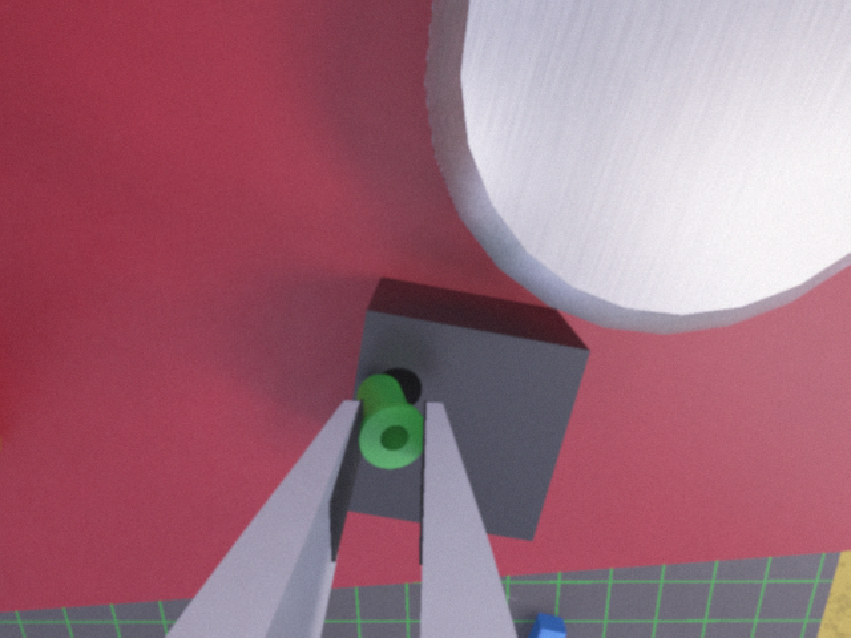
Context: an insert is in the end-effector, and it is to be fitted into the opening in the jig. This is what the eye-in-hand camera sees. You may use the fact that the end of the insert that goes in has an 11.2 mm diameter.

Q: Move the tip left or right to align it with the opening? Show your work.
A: Tip at x=378, y=394, opening at x=398, y=388
Gap along the axis ≈ 4.0 mm
Pushed straight in, it lands at x=380, y=388
Its miss has a component of 18.2 px left
Scale that way ≈ 3.82 px/mm
Offset = 18.2 / 3.82 = 4.8 mm
Answer: Right
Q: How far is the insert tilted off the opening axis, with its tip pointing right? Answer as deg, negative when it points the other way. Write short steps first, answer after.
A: Tip at x=378, y=394
20 mm back along its center line: x=393, y=434
If it were straight, that would be at x=369, y=435
The difference has a component of 23.3 px right
At about 4.59 px/mm, that's 23.3 / 4.59 = 5.1 mm
Its tail end leans asin(5.1 / 20) = 15° that way, so its tip points left
Answer: -15
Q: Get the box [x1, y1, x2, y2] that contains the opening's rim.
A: [375, 367, 422, 409]
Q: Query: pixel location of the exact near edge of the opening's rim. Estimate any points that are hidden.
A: x=402, y=367
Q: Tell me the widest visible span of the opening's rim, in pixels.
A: 47 px
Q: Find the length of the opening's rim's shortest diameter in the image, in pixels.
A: 42 px
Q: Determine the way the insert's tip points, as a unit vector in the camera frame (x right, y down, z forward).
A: [-0.24, -0.30, 0.92]
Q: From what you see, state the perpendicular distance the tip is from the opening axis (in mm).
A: 4.8 mm
